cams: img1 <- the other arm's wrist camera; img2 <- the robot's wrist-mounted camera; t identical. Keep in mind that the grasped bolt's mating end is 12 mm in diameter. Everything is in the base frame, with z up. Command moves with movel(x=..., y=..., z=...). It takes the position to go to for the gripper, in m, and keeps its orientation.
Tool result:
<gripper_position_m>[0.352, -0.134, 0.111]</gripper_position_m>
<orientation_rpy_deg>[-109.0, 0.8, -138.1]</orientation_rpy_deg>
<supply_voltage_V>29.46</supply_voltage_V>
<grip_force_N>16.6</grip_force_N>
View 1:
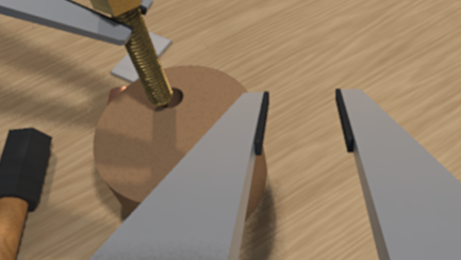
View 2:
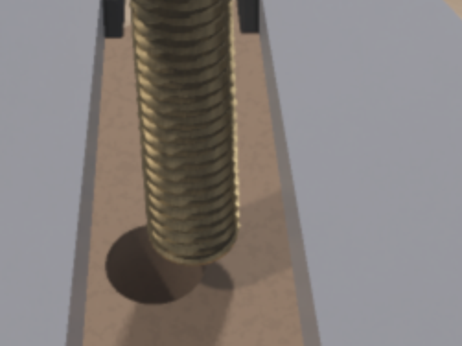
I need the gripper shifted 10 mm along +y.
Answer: movel(x=0.352, y=-0.124, z=0.111)
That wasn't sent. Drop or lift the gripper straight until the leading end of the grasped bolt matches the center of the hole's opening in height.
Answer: movel(x=0.352, y=-0.134, z=0.104)
